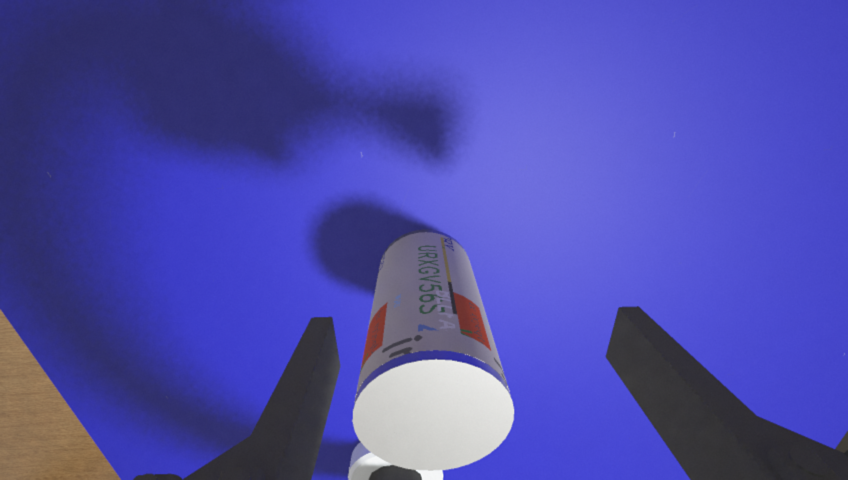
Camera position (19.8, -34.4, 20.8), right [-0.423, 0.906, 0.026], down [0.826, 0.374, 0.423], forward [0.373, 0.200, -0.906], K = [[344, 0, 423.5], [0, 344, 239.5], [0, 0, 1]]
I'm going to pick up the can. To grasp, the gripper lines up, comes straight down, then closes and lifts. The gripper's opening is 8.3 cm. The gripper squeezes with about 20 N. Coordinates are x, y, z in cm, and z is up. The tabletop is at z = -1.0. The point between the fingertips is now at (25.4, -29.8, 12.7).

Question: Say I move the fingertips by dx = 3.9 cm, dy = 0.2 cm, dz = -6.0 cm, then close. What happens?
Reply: It's held firmly, and lifts cleanly.

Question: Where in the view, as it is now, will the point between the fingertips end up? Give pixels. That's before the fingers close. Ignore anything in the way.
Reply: (422, 313)

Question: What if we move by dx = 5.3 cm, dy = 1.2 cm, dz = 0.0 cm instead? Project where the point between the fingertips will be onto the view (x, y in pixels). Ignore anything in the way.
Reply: (435, 452)

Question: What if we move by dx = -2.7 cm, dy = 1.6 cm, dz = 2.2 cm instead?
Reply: (609, 339)
